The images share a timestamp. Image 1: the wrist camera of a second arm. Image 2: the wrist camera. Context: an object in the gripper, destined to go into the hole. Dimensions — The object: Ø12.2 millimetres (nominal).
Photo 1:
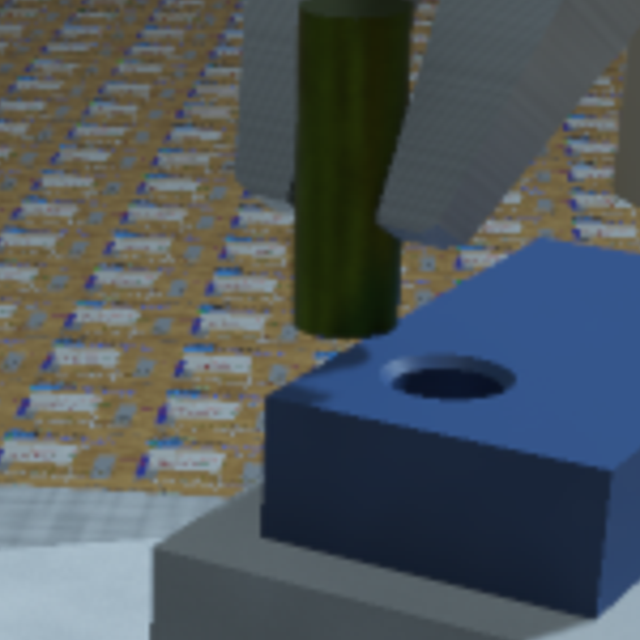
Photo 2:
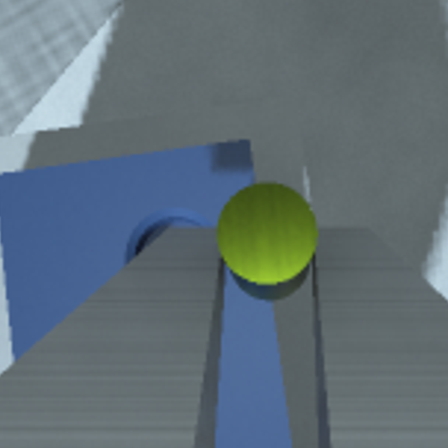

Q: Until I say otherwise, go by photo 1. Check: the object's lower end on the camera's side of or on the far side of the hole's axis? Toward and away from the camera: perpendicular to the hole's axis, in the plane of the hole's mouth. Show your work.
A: Tip at [345, 321], hole at [447, 376]
Gap along the axis ≈ 3.2 mm
Pushed straight in, it lands at [343, 347]
Its miss has a component of 24.8 px away from the camera
Scale that way ≈ 2.92 px/mm
Offset = 24.8 / 2.92 = 8.5 mm
=> Far side
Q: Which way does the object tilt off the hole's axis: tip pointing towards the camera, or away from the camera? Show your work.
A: Tip at [345, 321]
30 mm back along its center line: [354, 56]
If it were straight, that would be at [358, 54]
The difference has a component of 2.1 px towards the camera
At about 1.99 px/mm, that's 2.1 / 1.99 = 1.1 mm
Its rear end leans asin(1.1 / 30) = 2° that way, so its tip points away from the camera
=> Away
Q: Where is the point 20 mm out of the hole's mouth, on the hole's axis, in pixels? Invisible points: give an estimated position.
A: [460, 198]
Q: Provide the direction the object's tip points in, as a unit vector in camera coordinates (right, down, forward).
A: [0.02, 0.87, 0.49]
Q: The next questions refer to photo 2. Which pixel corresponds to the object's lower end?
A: [269, 259]
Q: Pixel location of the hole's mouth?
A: [174, 257]
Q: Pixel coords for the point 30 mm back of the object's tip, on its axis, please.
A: [267, 237]
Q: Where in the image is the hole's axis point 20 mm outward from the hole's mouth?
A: [163, 248]
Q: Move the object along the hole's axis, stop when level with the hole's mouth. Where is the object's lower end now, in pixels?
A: [269, 260]
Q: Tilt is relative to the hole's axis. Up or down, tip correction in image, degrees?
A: Up 2°
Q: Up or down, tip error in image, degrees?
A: Down 2°
